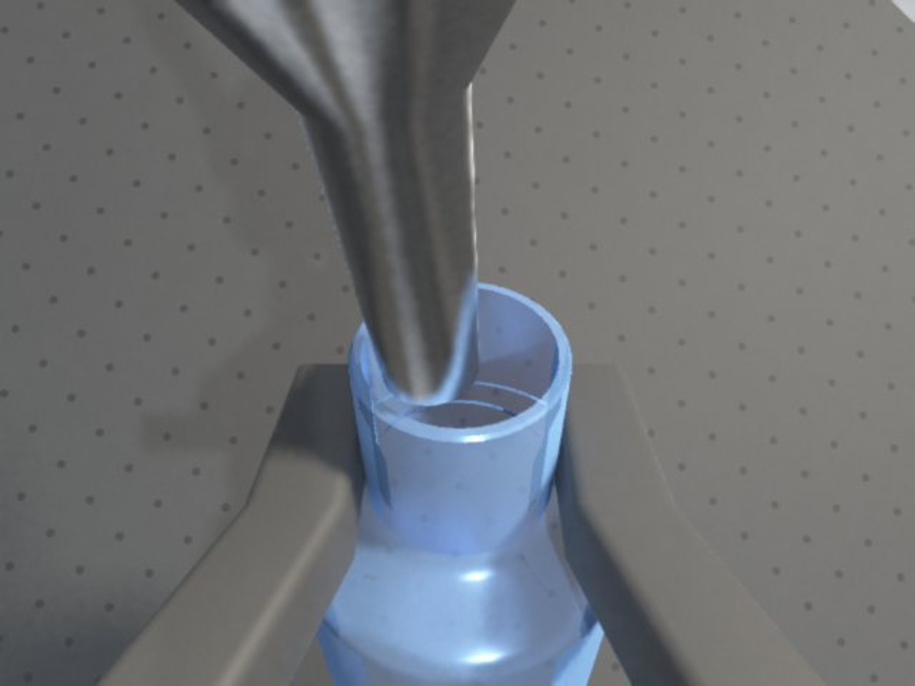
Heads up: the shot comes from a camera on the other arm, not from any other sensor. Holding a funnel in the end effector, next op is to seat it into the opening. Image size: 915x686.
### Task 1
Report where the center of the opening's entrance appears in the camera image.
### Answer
(459, 350)

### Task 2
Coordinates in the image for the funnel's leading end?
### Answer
(430, 366)

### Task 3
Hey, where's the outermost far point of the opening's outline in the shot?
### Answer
(457, 286)

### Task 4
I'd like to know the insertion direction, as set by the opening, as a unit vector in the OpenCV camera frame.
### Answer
[0.00, 0.72, 0.69]

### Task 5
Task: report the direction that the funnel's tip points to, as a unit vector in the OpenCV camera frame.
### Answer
[0.08, 0.69, 0.72]

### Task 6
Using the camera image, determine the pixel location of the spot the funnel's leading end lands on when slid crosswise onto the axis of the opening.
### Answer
(459, 333)

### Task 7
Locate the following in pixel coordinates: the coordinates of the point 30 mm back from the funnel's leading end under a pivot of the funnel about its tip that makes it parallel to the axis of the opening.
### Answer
(419, 103)

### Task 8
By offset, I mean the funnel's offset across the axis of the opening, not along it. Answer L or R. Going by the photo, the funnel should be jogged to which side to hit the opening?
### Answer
R

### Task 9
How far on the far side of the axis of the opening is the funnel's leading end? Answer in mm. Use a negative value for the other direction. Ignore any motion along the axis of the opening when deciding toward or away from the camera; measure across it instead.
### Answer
-5.0

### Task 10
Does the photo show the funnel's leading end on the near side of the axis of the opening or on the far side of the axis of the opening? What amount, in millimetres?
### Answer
Near side, 5.0 mm

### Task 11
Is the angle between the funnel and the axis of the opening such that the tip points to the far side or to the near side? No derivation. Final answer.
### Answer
Far side

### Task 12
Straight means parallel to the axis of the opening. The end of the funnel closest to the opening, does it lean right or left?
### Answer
It leans right.

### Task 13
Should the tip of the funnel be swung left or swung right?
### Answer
It should be swung left.
